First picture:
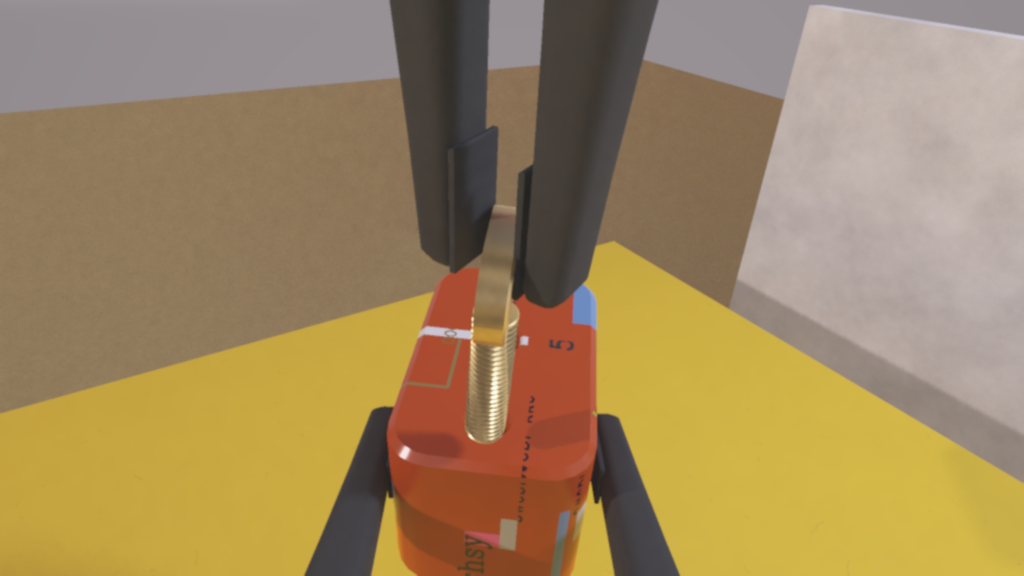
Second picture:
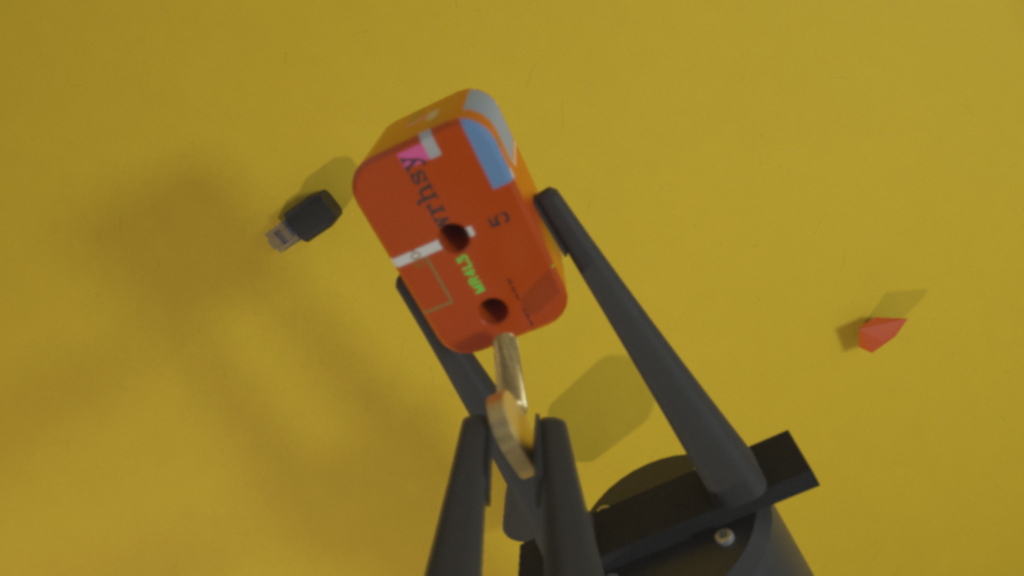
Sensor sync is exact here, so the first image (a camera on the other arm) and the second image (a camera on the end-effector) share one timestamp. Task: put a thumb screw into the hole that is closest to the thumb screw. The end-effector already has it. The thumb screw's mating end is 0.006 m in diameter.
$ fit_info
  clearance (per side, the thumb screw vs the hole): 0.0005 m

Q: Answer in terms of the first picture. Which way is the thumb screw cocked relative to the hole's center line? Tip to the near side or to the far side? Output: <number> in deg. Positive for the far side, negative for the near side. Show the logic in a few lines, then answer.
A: Tip at [484, 428]
30 mm back along its center line: [500, 273]
If it were straight, that would be at [490, 258]
The difference has a component of 13.4 px to the near side
At about 4.68 px/mm, that's 13.4 / 4.68 = 2.9 mm
Its tail end leans asin(2.9 / 30) = 6° that way, so its tip points to the far side
=> 6
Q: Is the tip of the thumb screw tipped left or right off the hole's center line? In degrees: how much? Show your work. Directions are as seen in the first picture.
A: Tip at [484, 428]
30 mm back along its center line: [500, 273]
If it were straight, that would be at [490, 258]
The difference has a component of 9.9 px right
At about 8.41 px/mm, that's 9.9 / 8.41 = 1.2 mm
Its tail end leans asin(1.2 / 30) = 2° that way, so its tip points left
=> left, 2°
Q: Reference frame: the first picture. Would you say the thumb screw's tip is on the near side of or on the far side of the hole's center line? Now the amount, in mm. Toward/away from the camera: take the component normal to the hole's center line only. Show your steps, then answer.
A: The first picture: tip at [484, 428], hole at [486, 420]
The second picture: tip at [505, 342], hole at [493, 311]
Let g be the gap along the axis, d the offset away from the first picture's camera, and s the offset to the right in the first picture
s ≈ -0.3 mm
In the first picture it looks -1.1 mm out along the axis: 0.68 g + 0.74 d = -1.1
In the second picture it looks 6.9 mm out along the axis: 0.5 g - 0.71 d - 0.5 s = 6.9
Solving: g = 4.9 mm, d = -6.0 mm
=> near side, 6.0 mm
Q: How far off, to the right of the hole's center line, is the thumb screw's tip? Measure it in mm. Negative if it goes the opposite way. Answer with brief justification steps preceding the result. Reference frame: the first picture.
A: Tip at [484, 428], hole at [486, 420]
Gap along the axis ≈ 4.9 mm
Pushed straight in, it lands at [484, 450]
Its miss has a component of 1.7 px left
Scale that way ≈ 6.4 px/mm
Offset = 1.7 / 6.4 = 0.3 mm
=> -0.3
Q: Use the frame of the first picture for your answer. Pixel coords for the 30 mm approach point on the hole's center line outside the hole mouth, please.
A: [492, 264]
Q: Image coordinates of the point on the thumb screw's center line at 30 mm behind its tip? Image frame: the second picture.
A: [515, 434]
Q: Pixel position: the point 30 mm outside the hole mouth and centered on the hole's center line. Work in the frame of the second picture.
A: [488, 389]
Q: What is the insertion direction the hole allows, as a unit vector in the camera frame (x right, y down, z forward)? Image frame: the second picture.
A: [0.01, -0.47, 0.88]
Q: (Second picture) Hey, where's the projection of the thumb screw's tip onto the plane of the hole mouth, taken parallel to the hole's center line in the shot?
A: [505, 331]
